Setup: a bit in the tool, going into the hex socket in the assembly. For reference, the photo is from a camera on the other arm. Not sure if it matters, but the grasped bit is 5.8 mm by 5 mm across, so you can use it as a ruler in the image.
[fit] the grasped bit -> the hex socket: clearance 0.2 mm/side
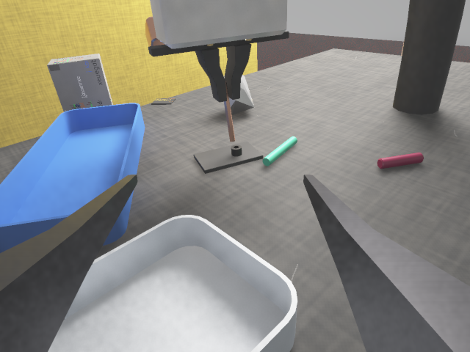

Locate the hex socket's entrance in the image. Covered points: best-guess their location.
(236, 147)
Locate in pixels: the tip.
(232, 141)
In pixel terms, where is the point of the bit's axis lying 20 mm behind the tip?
(229, 121)
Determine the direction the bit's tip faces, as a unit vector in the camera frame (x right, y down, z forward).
[0.14, 0.90, 0.41]
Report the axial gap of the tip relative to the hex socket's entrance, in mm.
5.8
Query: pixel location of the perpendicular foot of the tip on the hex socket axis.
(235, 141)
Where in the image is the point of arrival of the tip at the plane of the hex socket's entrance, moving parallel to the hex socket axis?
(233, 146)
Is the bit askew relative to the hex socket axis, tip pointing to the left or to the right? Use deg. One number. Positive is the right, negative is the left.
5
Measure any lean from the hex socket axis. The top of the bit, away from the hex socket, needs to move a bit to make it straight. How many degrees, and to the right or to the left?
5° to the right
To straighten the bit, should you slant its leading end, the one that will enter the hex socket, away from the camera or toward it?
away
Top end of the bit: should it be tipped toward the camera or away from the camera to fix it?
toward
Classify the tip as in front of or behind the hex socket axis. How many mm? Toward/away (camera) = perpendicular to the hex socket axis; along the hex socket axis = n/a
Can't tell exactly from this view: somewhere between 4.0 mm in front and 7.0 mm behind. A closer look or another angle would help.
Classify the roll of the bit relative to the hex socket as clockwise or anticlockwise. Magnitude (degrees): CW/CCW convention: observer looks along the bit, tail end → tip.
Unclear from this view: probably between 46 degrees clockwise and 34 degrees anticlockwise. I'd look again from closer, or from another side.
